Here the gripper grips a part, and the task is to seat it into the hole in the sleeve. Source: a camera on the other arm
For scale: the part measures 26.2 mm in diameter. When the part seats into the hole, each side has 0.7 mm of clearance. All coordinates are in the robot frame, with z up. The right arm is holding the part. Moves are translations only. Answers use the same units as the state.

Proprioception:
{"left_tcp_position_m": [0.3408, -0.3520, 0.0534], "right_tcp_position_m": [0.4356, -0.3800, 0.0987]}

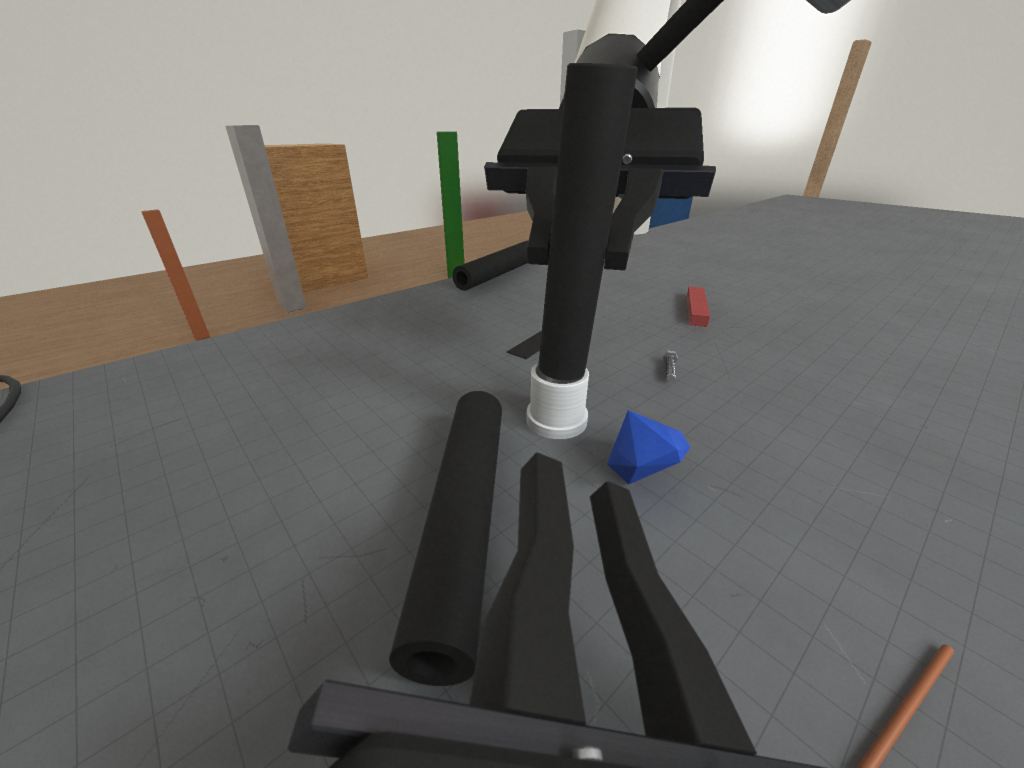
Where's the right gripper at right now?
[0.4356, -0.3800, 0.0987]
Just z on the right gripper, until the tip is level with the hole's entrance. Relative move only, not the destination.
[0.0000, 0.0000, -0.0027]
